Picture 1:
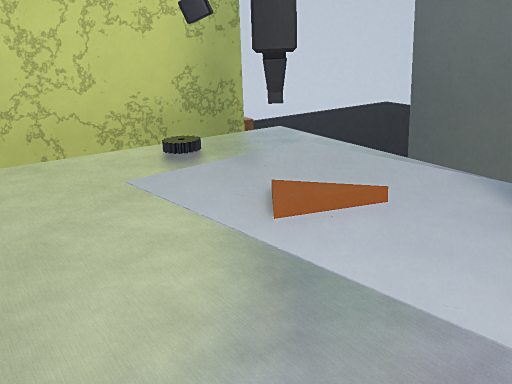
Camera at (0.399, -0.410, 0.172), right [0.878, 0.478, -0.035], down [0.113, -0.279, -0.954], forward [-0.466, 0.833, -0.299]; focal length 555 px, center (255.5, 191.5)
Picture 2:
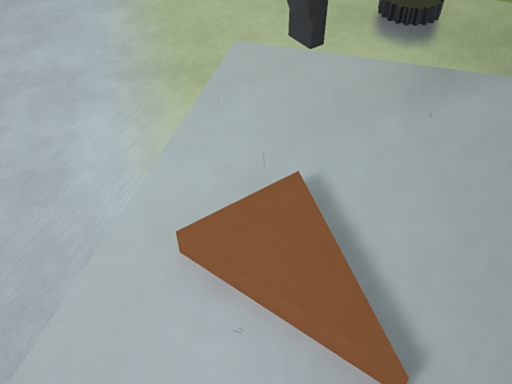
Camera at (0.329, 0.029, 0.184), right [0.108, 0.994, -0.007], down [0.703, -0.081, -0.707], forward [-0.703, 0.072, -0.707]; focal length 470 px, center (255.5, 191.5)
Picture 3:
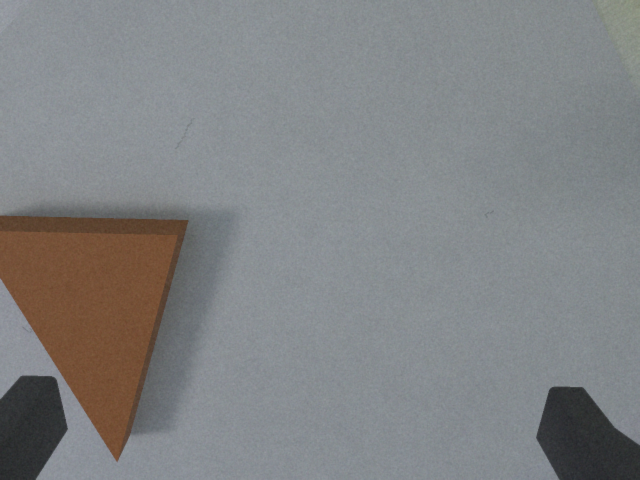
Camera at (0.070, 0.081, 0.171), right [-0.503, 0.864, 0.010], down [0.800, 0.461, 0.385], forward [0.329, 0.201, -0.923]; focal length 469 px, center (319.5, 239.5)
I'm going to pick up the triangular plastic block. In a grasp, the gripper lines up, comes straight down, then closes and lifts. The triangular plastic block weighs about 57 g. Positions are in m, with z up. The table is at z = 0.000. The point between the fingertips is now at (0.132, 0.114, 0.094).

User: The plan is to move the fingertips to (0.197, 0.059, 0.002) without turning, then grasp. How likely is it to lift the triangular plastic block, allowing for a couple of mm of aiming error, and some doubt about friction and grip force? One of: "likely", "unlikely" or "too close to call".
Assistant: likely

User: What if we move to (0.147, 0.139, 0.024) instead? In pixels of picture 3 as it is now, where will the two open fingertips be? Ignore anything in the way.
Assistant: (211, 322) and (482, 328)

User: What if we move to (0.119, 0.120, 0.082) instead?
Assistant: (134, 336) and (574, 345)
